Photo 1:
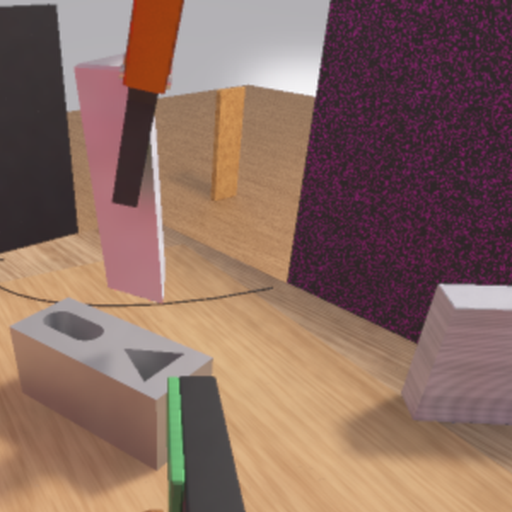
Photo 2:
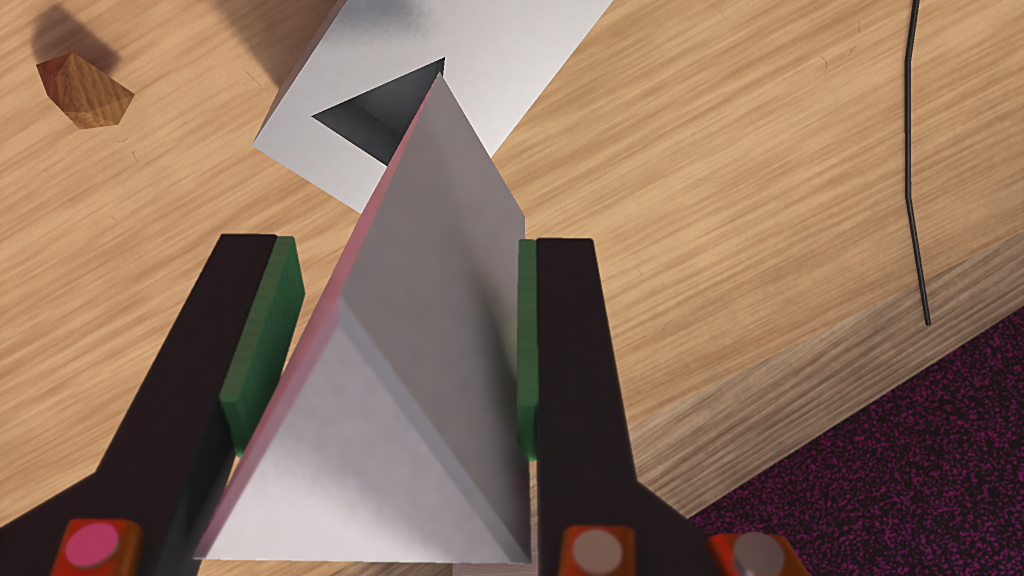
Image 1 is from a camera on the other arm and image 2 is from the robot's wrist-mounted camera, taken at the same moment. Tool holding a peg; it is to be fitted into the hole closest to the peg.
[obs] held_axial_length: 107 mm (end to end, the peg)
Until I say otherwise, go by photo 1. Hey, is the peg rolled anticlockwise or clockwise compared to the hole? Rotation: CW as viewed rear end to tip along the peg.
Anticlockwise
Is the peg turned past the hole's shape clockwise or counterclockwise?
counterclockwise
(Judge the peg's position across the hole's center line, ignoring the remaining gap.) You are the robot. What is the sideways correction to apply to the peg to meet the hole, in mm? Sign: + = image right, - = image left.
+2 mm
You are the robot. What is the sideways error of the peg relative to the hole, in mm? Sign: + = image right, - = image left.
-2 mm
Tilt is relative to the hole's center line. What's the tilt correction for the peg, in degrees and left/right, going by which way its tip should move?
4° left
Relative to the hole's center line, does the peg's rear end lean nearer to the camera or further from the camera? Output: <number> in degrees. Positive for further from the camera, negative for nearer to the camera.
-7
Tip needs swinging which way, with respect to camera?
Toward the camera.
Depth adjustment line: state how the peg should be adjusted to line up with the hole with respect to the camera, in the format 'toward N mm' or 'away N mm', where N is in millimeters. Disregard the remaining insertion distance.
toward 10 mm
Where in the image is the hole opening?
(151,360)
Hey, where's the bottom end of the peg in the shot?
(145,287)
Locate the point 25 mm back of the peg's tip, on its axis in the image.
(141,245)
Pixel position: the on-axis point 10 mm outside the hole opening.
(150,345)
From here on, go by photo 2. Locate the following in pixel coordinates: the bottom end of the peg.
(442,167)
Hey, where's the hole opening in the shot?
(396,124)
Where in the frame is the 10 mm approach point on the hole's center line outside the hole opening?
(395,137)
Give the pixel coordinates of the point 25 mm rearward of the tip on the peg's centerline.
(431,207)
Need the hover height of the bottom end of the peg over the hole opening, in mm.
41
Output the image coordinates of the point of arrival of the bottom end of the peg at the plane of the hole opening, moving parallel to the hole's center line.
(436,112)
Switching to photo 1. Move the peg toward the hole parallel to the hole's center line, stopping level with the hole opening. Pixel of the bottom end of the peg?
(146,351)
